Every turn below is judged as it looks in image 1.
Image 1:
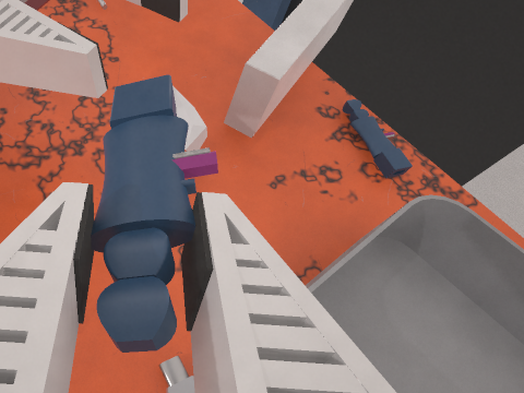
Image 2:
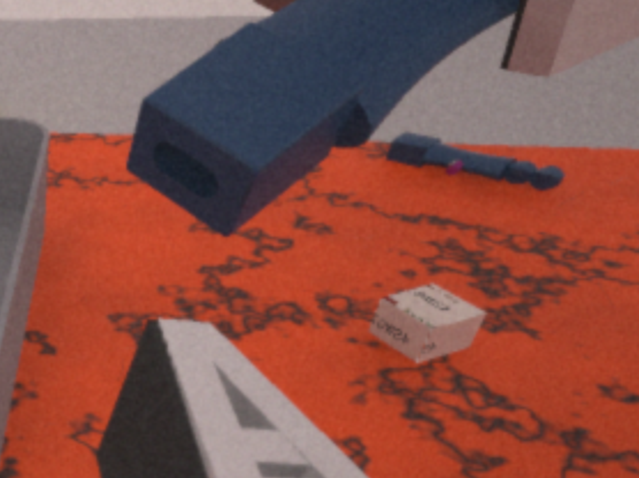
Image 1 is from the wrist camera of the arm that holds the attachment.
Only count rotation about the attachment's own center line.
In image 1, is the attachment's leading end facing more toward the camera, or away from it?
away

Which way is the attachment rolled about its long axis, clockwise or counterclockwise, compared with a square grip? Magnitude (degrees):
counterclockwise, 17°
